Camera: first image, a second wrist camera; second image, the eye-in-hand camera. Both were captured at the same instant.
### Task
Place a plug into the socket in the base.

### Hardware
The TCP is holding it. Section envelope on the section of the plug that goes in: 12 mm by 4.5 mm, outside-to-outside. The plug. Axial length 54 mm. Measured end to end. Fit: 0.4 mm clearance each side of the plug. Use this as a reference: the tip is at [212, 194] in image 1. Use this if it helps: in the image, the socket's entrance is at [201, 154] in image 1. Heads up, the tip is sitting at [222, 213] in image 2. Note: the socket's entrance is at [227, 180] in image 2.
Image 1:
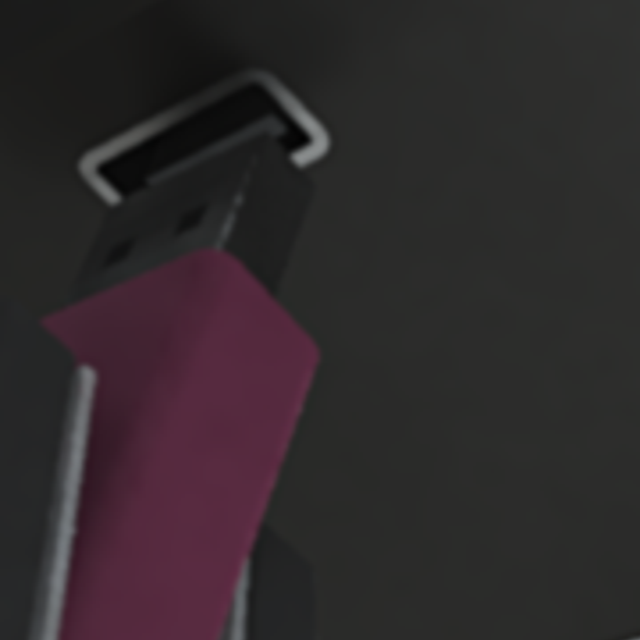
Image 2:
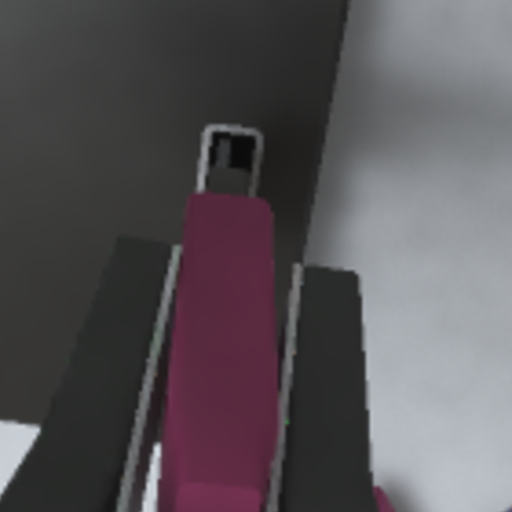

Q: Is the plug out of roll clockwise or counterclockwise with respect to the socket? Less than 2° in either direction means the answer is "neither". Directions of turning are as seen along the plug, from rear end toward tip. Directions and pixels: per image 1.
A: neither

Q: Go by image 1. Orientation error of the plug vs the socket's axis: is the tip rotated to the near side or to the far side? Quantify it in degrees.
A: 1.1° to the near side

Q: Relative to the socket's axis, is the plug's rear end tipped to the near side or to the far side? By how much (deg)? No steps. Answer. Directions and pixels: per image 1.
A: 1.1° to the far side

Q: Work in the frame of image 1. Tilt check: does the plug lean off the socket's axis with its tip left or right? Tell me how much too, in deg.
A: 3.8° right

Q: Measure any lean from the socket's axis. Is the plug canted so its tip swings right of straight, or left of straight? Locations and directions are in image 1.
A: Right

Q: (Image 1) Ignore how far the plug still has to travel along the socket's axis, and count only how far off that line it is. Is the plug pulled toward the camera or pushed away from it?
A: pulled

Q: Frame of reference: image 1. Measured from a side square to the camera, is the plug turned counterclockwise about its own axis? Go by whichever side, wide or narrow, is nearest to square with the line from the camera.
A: no

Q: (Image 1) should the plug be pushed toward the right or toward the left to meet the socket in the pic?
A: toward the left

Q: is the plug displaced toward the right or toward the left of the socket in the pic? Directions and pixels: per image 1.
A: toward the right
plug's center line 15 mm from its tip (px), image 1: [128, 389]
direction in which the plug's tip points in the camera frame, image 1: [0.30, -0.69, 0.66]
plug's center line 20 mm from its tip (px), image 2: [218, 309]
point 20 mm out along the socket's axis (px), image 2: [215, 278]
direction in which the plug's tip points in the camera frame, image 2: [-0.02, -0.48, 0.88]
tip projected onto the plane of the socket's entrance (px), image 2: [224, 194]
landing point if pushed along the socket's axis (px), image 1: [228, 143]

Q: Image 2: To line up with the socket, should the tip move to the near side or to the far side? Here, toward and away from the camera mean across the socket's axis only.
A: near side
